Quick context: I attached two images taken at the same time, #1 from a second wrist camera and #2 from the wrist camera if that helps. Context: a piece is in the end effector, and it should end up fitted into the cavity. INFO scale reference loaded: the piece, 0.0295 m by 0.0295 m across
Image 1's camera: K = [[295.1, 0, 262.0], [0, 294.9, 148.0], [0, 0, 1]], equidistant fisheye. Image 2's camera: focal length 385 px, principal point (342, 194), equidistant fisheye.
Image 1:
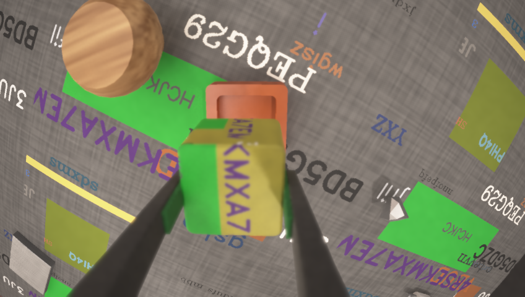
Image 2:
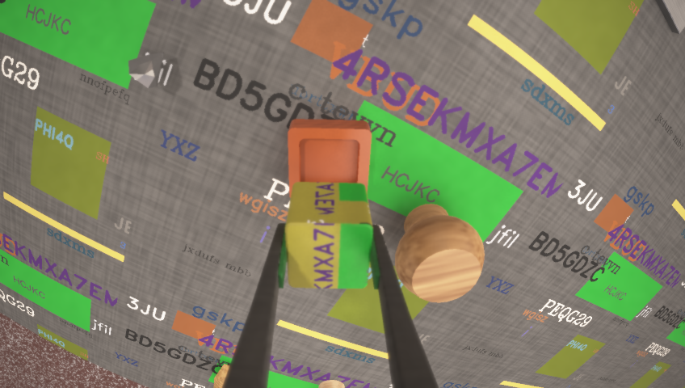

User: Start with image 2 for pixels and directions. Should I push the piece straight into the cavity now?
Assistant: Yes. It's lined up and straight, so push it straight in.
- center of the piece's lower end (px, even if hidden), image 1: (239, 156)
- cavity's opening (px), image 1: (246, 124)
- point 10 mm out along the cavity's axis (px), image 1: (245, 129)
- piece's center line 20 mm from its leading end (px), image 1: (235, 178)
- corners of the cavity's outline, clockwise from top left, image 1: (216, 95), (276, 95), (275, 152), (218, 151)
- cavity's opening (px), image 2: (328, 166)
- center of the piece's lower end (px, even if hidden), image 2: (328, 213)
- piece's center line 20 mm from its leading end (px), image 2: (328, 241)
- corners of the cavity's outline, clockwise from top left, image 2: (299, 138), (360, 139), (356, 193), (299, 192)
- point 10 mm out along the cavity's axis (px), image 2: (328, 175)
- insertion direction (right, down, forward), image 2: [-0.03, -0.49, 0.87]
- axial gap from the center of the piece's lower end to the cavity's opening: 4.57 cm
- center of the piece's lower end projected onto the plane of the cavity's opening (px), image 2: (328, 166)
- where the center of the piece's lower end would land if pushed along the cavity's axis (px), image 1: (246, 124)
